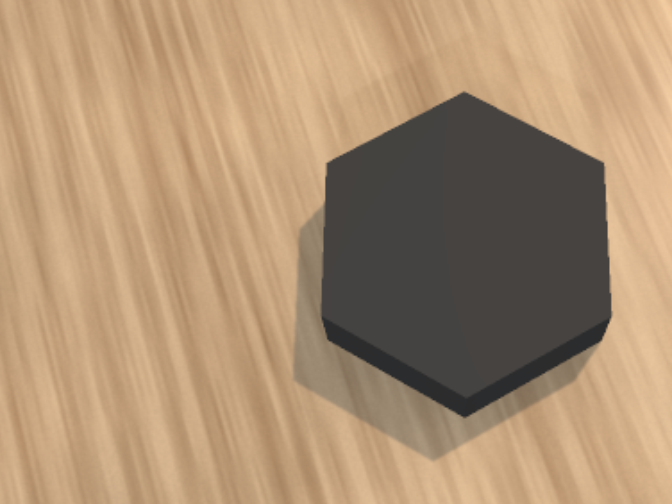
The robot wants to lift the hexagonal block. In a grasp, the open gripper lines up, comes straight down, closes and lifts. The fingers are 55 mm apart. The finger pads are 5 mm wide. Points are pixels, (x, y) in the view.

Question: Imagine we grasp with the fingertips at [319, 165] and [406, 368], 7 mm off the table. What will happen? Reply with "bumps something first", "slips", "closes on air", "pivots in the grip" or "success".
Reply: bumps something first
